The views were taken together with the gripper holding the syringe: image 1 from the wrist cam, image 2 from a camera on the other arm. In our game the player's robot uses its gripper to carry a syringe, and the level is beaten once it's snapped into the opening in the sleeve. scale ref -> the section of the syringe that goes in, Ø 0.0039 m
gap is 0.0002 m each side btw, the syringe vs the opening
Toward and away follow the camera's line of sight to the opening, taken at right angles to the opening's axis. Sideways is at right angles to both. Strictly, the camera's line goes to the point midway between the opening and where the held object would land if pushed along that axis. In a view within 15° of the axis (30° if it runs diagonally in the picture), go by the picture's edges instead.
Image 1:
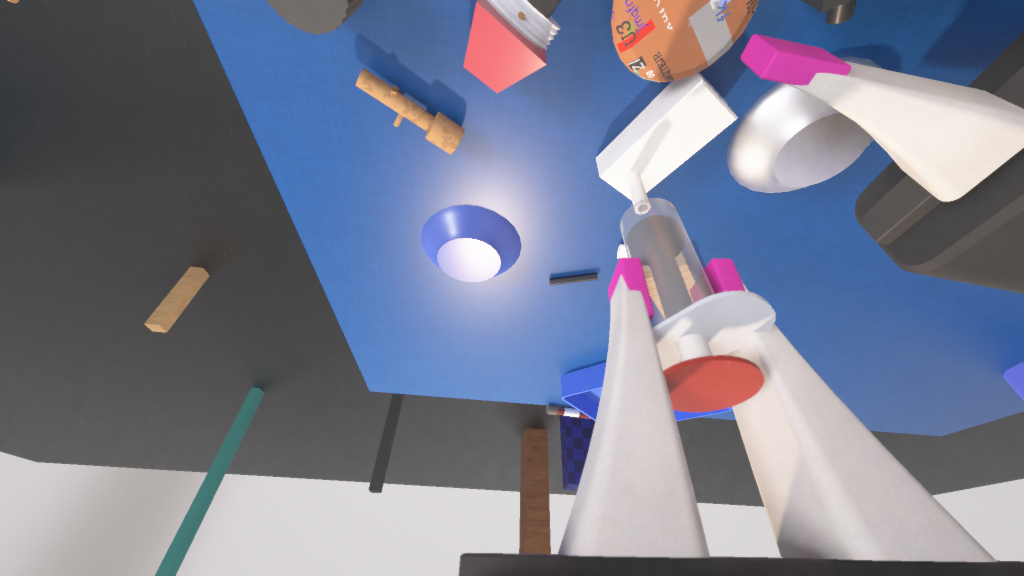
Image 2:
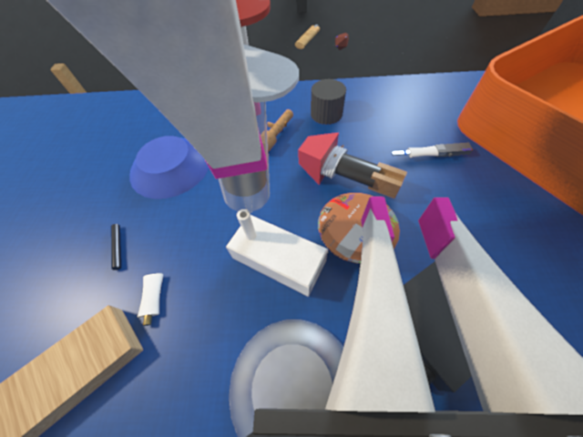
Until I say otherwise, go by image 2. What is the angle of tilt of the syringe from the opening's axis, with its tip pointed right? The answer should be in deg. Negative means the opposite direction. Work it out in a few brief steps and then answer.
Tip at (249, 210)
20 mm back along its center line: (245, 187)
If it were straight, that would be at (242, 188)
The difference has a component of 4.0 px right
At about 2.08 px/mm, that's 4.0 / 2.08 = 1.9 mm
Its rear end leans asin(1.9 / 20) = 5° that way, so its tip points left
=> -5
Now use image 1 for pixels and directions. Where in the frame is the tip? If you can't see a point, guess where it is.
(641, 202)
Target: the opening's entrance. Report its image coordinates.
(642, 208)
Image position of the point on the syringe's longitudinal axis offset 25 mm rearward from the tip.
(653, 236)
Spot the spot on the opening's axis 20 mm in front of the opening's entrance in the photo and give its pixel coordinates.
(651, 238)
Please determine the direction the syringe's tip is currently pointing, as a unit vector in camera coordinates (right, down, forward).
[0.06, -0.71, 0.70]
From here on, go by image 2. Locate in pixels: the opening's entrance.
(243, 214)
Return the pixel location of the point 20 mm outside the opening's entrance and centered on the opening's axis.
(234, 192)
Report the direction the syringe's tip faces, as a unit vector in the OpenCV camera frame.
[-0.04, 0.55, 0.83]
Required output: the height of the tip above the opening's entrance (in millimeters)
0.3
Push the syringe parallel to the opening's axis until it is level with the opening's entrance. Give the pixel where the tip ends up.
(249, 211)
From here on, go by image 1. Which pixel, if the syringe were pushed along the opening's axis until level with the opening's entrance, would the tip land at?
(641, 201)
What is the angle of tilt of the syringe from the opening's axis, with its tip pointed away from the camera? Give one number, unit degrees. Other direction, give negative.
5
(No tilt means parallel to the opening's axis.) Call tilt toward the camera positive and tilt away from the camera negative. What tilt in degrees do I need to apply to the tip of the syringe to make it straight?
+5°
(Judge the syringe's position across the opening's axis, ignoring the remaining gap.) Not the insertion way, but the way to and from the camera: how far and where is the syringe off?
4.0 mm too close to the camera
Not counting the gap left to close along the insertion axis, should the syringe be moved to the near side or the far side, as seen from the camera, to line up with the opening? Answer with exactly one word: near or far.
far
